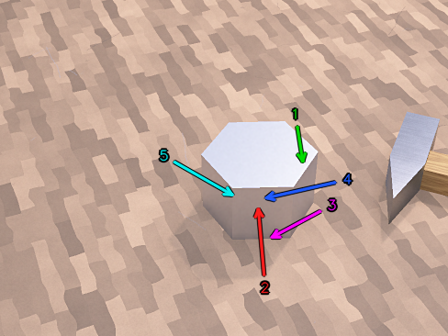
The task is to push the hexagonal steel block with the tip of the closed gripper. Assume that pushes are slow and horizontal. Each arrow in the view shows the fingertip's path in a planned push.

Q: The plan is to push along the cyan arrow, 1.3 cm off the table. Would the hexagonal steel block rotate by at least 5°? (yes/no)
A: yes

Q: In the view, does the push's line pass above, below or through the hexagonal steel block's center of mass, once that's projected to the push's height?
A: Below it

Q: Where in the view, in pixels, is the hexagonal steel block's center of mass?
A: [259, 179]

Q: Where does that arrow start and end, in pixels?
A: From [174, 162] to [232, 194]
